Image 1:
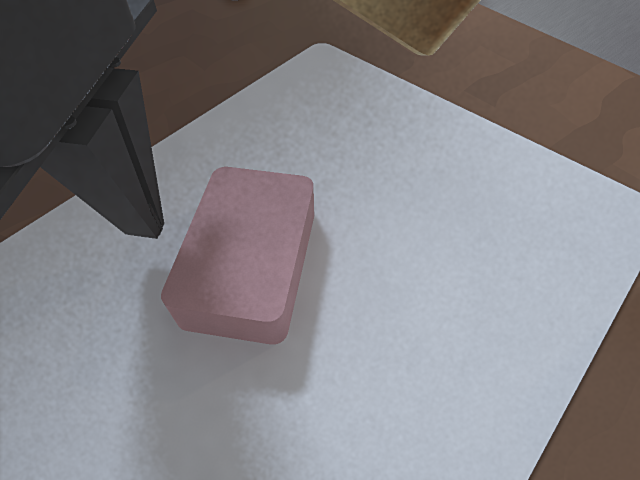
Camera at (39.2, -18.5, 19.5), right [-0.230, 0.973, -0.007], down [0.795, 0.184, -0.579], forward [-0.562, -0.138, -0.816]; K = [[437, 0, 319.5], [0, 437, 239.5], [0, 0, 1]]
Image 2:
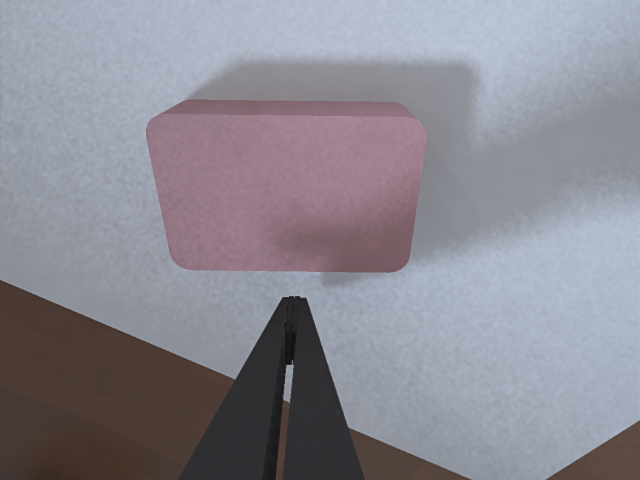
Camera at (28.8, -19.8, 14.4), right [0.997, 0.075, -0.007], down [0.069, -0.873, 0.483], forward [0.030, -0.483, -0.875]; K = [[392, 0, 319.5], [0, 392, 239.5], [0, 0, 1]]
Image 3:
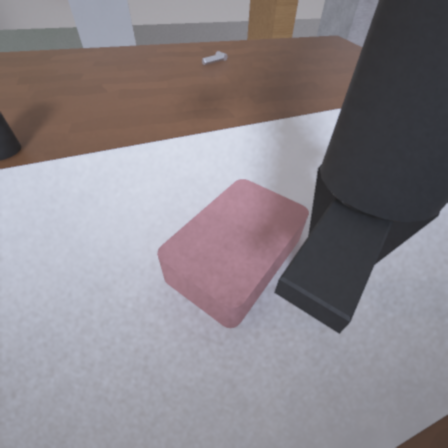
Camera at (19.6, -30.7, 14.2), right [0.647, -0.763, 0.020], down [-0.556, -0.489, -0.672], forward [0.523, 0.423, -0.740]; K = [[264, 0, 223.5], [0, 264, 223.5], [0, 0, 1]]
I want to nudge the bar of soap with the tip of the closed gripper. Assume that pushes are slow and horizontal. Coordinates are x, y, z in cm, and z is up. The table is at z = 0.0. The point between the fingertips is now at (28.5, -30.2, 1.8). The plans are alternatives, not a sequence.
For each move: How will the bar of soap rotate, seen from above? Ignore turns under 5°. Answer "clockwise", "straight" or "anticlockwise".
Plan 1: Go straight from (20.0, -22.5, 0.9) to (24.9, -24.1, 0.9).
straight
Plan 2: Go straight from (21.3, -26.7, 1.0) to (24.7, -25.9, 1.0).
straight
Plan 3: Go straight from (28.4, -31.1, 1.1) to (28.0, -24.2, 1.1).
straight
